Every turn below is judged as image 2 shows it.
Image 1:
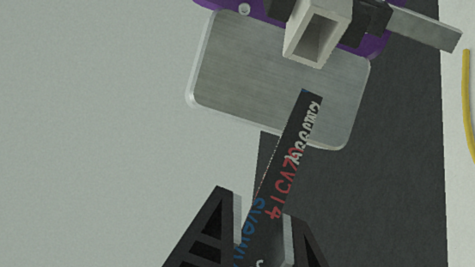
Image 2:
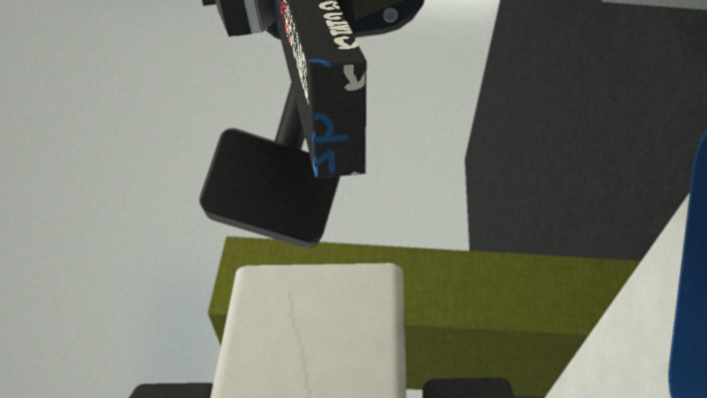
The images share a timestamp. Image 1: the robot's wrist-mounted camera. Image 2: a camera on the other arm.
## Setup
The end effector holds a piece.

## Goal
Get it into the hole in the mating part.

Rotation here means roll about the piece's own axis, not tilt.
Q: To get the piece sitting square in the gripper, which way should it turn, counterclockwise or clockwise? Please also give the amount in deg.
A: Counterclockwise, 9.3 deg
